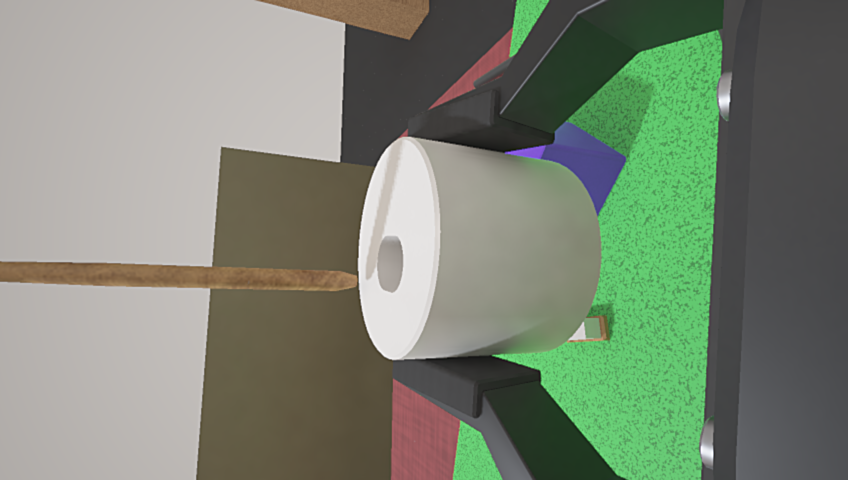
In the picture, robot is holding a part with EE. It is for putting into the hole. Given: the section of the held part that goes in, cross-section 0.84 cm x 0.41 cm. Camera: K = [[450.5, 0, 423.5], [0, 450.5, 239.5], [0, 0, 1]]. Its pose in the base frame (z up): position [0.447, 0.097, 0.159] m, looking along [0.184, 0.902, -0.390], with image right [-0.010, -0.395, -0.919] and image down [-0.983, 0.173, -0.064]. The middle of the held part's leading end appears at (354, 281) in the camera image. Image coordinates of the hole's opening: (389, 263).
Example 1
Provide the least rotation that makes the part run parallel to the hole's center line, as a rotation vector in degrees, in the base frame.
[2, 0, 0]

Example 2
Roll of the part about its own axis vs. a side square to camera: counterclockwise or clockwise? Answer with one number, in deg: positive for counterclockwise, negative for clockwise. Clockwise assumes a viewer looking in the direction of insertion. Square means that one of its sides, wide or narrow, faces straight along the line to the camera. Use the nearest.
7.4

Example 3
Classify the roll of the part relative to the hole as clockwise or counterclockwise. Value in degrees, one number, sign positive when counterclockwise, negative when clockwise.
12.1

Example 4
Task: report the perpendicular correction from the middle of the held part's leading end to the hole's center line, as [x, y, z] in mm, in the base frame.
[2.5, -15.8, -0.3]

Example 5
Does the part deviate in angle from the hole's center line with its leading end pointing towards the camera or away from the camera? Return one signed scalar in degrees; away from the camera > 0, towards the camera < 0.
-2.1

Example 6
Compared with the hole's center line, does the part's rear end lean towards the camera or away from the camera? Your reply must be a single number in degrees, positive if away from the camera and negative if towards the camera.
2.1

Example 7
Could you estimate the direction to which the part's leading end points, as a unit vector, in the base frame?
[0.00, -0.02, -1.00]

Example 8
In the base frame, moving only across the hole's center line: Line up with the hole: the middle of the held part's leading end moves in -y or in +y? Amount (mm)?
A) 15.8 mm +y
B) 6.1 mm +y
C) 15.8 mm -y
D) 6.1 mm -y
C

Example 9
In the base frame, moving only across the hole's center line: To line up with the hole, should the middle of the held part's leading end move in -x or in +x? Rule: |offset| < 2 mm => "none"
+x

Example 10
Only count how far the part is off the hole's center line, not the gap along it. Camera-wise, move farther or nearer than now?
Nearer

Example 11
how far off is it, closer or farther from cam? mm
farther, 15.4 mm

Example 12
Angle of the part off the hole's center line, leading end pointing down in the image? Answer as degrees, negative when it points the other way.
0.0
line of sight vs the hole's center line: 70.1°
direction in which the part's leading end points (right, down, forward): [0.92, 0.06, 0.38]
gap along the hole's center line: 3.0 mm
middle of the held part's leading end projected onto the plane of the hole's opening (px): (366, 281)
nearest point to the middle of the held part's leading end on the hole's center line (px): (375, 262)
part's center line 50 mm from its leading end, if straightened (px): (104, 274)
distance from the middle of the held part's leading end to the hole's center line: 16.0 mm
